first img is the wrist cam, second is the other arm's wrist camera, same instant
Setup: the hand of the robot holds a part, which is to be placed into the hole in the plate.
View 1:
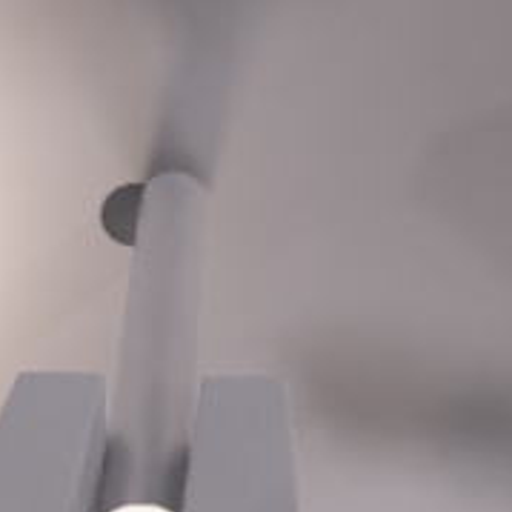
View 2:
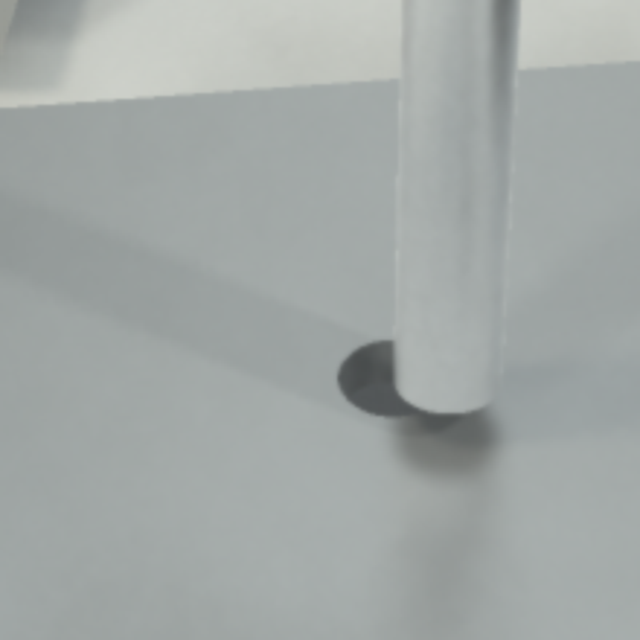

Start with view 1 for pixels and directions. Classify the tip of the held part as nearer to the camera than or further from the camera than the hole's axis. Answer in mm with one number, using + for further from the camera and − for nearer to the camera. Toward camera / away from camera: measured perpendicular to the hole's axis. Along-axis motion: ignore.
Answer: -1.7

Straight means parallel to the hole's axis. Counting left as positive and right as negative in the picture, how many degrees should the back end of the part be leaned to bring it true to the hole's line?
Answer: -5.7°

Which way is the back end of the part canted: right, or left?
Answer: It's canted left.

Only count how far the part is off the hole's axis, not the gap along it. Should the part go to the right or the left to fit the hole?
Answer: It should go to the left.

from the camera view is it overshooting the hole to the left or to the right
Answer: to the right

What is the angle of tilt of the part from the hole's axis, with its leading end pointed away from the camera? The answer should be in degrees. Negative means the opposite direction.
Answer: 3.5
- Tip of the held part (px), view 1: (174, 204)
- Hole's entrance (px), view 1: (135, 215)
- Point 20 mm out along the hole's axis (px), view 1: (146, 301)
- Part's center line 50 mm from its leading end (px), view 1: (152, 434)
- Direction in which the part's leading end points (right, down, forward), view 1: [-0.02, -0.47, 0.88]
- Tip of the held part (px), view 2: (447, 379)
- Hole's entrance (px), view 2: (392, 378)
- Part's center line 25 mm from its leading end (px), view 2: (459, 51)
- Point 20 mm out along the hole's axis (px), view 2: (395, 149)
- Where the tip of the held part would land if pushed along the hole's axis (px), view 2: (446, 408)
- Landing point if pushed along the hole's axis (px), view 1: (172, 193)
